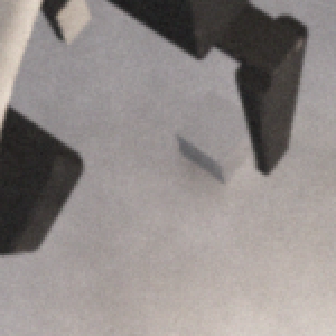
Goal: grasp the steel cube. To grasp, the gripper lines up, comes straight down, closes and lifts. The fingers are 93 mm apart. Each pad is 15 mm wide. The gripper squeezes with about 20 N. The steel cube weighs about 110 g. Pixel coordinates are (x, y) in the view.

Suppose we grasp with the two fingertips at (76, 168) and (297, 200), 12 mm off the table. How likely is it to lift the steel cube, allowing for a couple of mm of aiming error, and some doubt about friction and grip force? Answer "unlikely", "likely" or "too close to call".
unlikely
